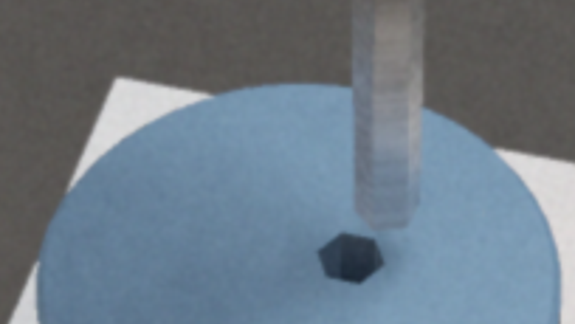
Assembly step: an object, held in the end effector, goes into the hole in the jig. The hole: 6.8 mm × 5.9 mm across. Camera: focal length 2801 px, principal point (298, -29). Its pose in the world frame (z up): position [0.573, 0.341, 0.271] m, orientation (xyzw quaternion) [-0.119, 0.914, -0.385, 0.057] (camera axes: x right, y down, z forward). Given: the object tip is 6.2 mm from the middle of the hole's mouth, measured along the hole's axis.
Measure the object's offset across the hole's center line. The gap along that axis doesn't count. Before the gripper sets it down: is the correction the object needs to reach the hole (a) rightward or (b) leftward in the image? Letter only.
b
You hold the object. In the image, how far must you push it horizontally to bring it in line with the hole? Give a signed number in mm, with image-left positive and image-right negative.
+3.4 mm
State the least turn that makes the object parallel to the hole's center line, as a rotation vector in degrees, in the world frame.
[1, 0, 0]
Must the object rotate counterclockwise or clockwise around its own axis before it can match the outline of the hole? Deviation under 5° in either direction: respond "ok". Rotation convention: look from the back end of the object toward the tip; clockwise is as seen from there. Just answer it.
clockwise
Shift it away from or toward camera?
Toward
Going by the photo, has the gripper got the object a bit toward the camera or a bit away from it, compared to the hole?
A bit away from the camera, 0.7 mm.
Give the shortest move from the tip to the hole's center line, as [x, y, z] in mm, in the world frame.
[3.2, 1.5, 0.0]
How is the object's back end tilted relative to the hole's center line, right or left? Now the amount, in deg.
0°
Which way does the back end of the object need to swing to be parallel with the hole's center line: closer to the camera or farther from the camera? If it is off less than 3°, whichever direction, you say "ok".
ok
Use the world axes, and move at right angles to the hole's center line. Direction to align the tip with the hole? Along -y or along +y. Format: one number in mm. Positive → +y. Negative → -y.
1.5
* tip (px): (386, 210)
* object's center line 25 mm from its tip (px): (388, 28)
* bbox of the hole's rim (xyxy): [317, 233, 383, 283]
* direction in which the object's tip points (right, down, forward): [0.02, 0.71, 0.71]
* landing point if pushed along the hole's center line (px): (386, 252)
